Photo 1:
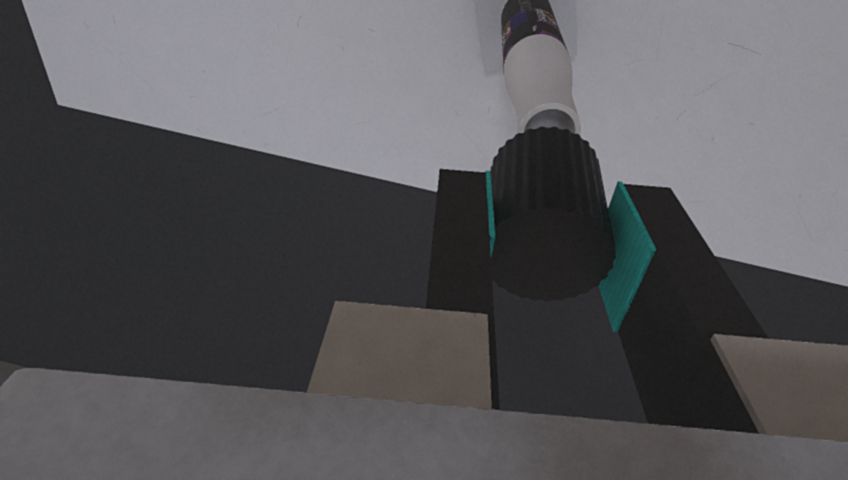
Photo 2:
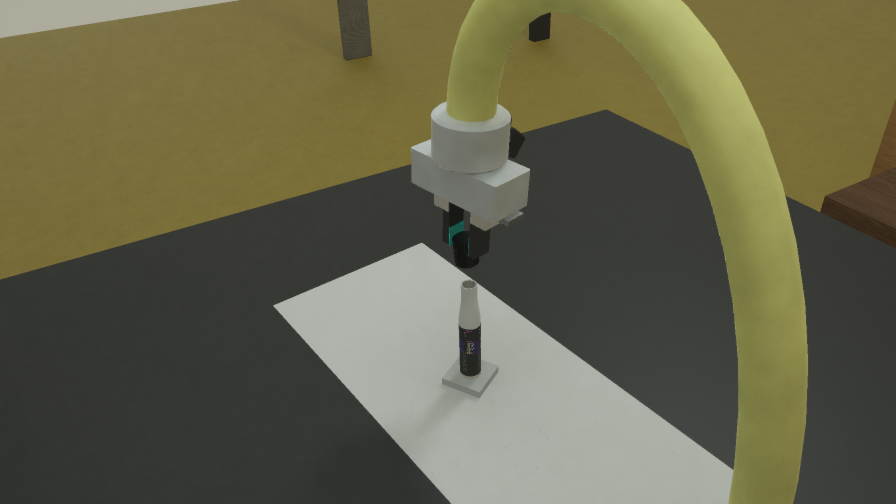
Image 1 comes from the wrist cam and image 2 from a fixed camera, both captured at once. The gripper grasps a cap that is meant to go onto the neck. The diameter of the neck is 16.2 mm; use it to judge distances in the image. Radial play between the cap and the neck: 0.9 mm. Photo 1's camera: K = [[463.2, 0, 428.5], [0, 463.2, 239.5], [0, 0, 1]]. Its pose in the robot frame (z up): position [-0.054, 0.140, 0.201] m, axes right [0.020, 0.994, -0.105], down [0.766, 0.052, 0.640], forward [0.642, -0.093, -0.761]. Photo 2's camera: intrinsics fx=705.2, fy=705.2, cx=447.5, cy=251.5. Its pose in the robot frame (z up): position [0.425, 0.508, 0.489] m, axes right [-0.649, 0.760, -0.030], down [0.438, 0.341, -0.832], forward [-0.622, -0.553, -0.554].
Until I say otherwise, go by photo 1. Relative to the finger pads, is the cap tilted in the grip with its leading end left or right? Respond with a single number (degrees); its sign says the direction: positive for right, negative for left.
5

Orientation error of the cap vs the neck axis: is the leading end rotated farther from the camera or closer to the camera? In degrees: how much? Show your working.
Leading end at x=543, y=173
20 mm back along its center line: x=545, y=233
If it were straight, that would be at x=552, y=230
The difference has a component of 2.4 px farther from the camera
At about 4.08 px/mm, that's 2.4 / 4.08 = 0.6 mm
Its tail end leans asin(0.6 / 20) = 2° that way, so its leading end points closer to the camera
Final answer: 2° closer

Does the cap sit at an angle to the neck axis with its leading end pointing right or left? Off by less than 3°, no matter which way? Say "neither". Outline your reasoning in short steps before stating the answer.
Leading end at x=543, y=173
20 mm back along its center line: x=545, y=233
If it were straight, that would be at x=552, y=230
The difference has a component of 7.5 px left
At about 5.44 px/mm, that's 7.5 / 5.44 = 1.4 mm
Its tail end leans asin(1.4 / 20) = 4° that way, so its leading end points right
Final answer: Right

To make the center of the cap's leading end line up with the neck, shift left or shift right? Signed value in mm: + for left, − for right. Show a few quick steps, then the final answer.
Leading end at x=543, y=173, neck at x=549, y=132
Gap along the axis ≈ 24.0 mm
Pushed straight on, it lands at x=535, y=125
Its miss has a component of 11.8 px left
Scale that way ≈ 3.97 px/mm
Offset = 11.8 / 3.97 = 3.0 mm
Final answer: -3.0

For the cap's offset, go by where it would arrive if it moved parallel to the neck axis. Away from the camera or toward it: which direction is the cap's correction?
Away from the camera.

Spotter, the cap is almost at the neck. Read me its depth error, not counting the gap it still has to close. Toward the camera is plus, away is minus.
+3.0 mm
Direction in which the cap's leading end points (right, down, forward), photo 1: [0.16, -0.67, 0.72]
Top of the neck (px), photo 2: x=469, y=284
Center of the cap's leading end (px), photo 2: x=467, y=261
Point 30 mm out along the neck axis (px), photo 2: x=468, y=258
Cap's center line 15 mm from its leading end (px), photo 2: x=465, y=248
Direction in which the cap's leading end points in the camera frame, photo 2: [0.11, 0.83, 0.55]
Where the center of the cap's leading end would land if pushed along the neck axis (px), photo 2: x=467, y=281

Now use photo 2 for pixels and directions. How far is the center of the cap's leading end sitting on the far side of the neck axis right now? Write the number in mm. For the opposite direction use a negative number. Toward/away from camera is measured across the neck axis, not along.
3.9

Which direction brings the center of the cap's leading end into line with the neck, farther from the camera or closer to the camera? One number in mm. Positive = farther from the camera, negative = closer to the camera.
-3.9
